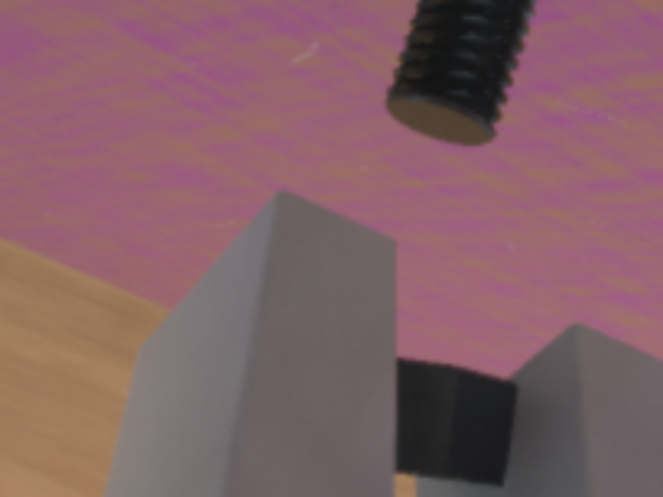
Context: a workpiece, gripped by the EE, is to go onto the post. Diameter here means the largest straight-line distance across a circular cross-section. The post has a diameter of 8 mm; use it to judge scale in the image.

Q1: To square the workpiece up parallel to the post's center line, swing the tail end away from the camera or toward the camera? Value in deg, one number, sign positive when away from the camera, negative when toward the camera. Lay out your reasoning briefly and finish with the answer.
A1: If it were straight, the workpiece would be seen about 81° from end-on
It's seen about 85° from end-on
Its tail end leans 85 - 81 = 4° away from the camera, so its leading end points toward the camera
=> -4
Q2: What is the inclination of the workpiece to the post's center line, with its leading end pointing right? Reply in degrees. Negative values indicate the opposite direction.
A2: -10
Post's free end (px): (438, 123)
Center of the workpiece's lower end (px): (404, 366)
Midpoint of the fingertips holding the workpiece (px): (406, 359)
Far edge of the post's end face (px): (433, 139)
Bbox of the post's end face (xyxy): [383, 98, 493, 147]
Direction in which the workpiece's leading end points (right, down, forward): [0.14, -0.99, 0.09]
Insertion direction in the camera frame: [0.30, -0.94, 0.17]
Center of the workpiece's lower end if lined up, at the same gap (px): (362, 355)
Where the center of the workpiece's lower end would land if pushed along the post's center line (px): (480, 132)
